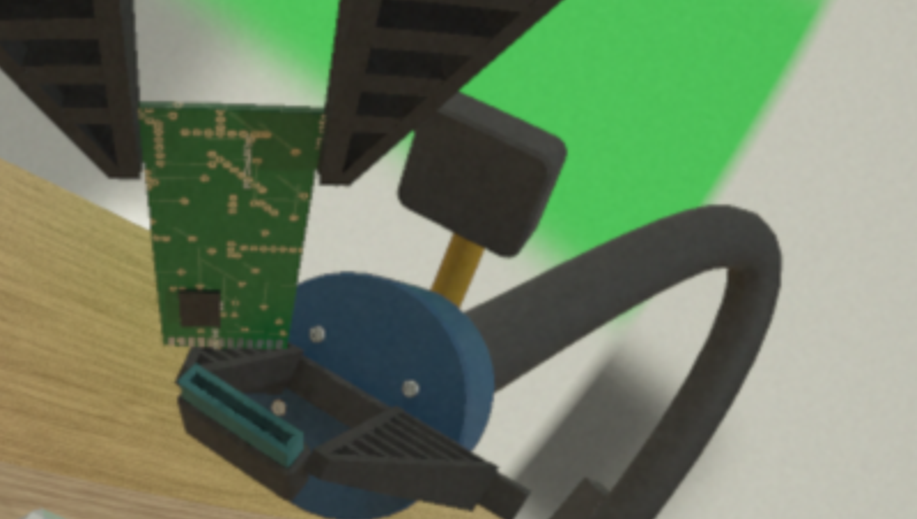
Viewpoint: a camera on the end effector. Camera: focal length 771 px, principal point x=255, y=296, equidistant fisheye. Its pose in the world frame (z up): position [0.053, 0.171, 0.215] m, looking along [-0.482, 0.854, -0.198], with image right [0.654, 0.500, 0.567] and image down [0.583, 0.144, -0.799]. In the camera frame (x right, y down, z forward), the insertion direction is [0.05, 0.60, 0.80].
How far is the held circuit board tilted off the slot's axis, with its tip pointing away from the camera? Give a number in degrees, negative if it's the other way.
5
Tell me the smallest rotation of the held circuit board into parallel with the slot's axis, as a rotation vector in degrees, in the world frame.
[1, -4, -6]
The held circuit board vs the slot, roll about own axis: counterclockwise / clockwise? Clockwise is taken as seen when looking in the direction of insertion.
Counterclockwise
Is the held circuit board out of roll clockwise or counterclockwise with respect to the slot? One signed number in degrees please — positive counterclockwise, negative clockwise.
37
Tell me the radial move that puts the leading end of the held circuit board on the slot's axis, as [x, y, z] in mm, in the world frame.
[7.3, -2.1, -2.7]
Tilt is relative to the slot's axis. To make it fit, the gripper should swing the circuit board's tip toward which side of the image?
Right
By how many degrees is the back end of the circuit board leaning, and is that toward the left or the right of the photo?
5°, toward the right.
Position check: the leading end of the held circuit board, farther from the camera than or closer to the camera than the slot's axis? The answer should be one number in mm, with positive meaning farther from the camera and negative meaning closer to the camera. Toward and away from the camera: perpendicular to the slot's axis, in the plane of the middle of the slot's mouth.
8.0
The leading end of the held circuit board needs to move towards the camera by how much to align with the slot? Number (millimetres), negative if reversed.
8.0
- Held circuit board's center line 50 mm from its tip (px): x=229, y=187
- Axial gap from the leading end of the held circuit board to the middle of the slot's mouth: 13.0 mm
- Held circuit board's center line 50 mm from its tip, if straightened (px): x=200, y=168
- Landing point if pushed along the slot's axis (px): x=229, y=376
